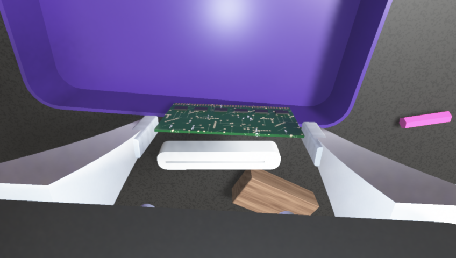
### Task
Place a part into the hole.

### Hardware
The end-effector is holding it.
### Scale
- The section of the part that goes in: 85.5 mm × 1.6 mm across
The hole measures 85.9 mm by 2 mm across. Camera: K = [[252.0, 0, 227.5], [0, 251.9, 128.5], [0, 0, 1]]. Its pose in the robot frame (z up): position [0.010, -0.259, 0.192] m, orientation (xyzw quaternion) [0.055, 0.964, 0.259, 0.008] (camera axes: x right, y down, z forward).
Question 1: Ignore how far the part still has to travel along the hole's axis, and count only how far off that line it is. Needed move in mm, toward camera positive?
-55 mm

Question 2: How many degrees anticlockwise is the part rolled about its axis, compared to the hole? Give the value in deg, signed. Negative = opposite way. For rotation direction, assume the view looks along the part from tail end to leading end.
-1

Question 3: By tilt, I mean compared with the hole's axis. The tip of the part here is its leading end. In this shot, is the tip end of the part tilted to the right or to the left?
It's tilted to the right.

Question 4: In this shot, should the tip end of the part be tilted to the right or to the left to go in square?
It should be tilted to the left.

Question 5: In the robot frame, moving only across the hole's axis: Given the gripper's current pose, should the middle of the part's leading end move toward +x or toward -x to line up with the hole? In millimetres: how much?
+x, 20 mm

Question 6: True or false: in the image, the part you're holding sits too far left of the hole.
False

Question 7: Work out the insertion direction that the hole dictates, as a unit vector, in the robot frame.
[0.00, 0.00, -1.00]

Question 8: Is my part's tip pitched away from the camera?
Yes.

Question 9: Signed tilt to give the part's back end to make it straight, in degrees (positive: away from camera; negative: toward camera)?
+6°

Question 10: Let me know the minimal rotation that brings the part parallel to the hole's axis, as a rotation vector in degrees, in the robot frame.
[-6, -3, 0]

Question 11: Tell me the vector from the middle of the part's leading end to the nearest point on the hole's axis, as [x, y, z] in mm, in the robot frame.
[19.7, 53.4, 0.0]

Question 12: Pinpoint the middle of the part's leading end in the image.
(231, 106)

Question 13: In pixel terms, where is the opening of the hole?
(215, 162)

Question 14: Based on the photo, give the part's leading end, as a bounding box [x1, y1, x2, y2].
[176, 102, 286, 109]

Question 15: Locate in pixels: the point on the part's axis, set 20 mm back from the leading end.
(230, 115)

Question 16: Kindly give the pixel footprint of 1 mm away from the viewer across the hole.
0.9

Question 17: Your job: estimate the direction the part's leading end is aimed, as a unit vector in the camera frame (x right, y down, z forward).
[0.04, -0.41, 0.91]

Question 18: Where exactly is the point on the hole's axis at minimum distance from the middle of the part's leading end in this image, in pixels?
(214, 165)

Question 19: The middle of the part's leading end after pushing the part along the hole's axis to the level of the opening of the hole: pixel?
(231, 103)

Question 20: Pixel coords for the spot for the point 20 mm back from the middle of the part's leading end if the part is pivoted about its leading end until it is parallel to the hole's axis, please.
(232, 118)
